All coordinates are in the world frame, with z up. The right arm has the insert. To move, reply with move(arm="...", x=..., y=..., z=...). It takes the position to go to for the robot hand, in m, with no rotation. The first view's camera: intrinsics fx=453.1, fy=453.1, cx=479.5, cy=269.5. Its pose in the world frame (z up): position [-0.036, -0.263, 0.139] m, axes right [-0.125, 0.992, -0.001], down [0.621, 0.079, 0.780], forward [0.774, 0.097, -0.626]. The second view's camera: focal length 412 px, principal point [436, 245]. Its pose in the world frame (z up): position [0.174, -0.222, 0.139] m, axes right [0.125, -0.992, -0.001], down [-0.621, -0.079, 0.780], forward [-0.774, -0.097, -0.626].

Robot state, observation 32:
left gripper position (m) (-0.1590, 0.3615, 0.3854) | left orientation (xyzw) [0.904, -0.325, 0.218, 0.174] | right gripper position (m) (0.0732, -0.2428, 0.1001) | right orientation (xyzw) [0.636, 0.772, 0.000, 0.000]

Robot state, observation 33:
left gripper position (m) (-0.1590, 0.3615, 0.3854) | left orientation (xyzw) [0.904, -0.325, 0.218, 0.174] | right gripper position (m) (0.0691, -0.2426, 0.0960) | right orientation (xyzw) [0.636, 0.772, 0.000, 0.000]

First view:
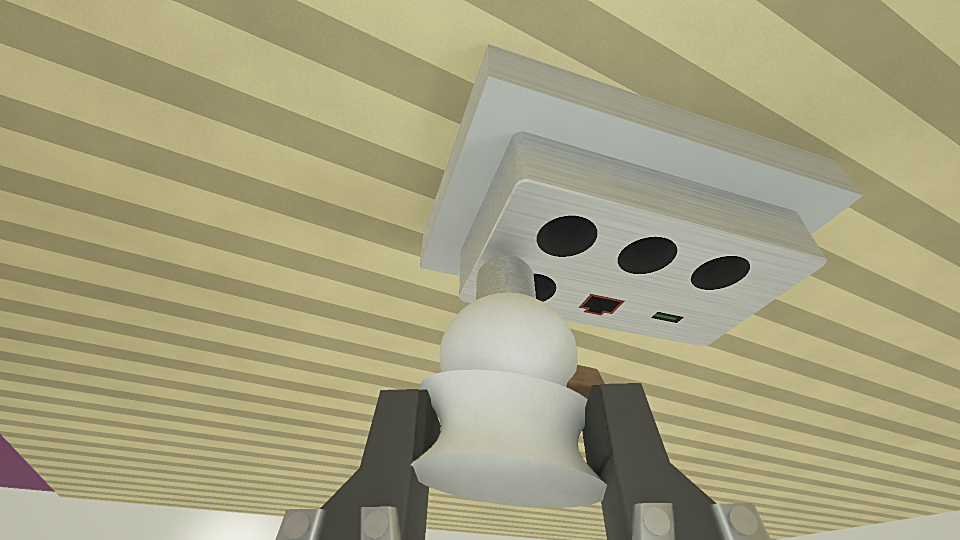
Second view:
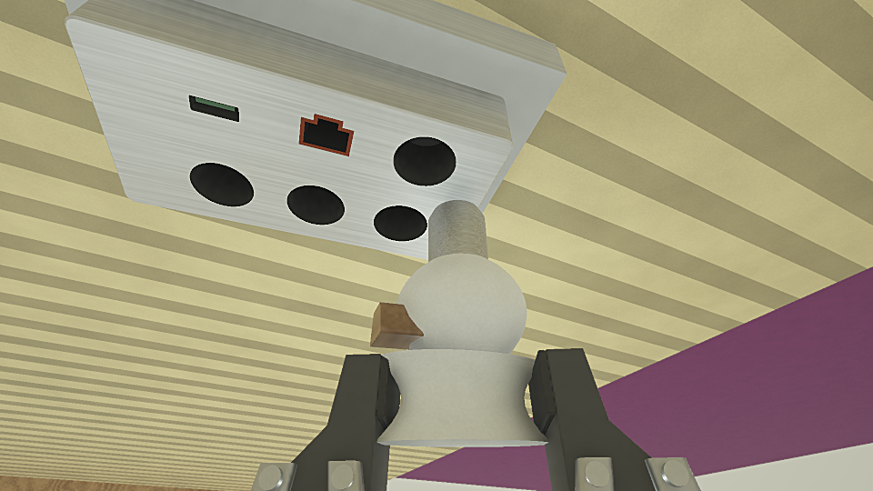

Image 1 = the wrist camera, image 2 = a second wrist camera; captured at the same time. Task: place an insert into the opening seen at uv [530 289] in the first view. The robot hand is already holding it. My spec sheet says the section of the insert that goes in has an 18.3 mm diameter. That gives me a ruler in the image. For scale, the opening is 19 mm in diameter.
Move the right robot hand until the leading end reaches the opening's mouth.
move(arm="right", x=0.0845, y=-0.2306, z=0.0909)

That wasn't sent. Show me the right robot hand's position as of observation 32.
(0.0732, -0.2428, 0.1001)
